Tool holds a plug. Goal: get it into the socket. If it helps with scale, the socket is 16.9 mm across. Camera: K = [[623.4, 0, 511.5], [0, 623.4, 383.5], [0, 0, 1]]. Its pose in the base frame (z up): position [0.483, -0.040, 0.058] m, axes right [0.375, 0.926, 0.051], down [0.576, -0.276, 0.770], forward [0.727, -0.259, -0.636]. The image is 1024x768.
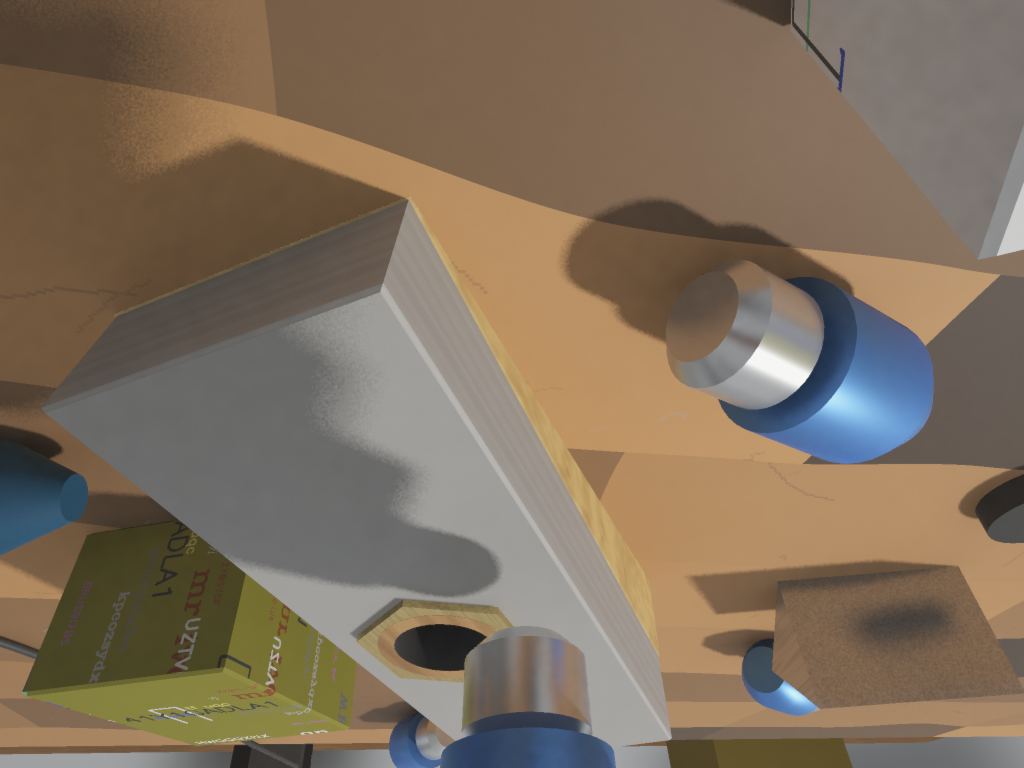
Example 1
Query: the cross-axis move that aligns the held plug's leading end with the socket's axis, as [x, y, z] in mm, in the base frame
[11.2, -18.8, 1.9]
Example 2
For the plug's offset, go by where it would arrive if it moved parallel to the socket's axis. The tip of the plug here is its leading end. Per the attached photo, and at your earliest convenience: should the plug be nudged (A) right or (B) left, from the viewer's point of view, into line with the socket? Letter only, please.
B
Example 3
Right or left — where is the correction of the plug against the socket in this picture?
Left
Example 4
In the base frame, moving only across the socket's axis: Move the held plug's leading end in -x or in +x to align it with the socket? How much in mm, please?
+x, 11.2 mm
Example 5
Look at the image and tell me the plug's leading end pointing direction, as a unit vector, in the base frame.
[0.13, -0.01, -0.99]
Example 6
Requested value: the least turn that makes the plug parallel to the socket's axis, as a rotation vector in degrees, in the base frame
[1, -2, 0]
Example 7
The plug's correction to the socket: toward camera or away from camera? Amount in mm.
Away from camera, 18.4 mm.
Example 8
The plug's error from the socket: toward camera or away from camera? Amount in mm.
Toward camera, 18.4 mm.
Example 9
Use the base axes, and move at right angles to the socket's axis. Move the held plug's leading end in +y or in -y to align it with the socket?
-y
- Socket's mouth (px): [444, 648]
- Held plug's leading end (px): [524, 645]
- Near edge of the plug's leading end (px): [527, 626]
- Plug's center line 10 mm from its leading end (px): [526, 722]
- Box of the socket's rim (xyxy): [394, 623, 495, 670]
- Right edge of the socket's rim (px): [495, 650]
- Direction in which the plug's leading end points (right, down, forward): [-0.01, -0.68, 0.73]
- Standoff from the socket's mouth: 7.8 mm
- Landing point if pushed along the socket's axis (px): [524, 594]
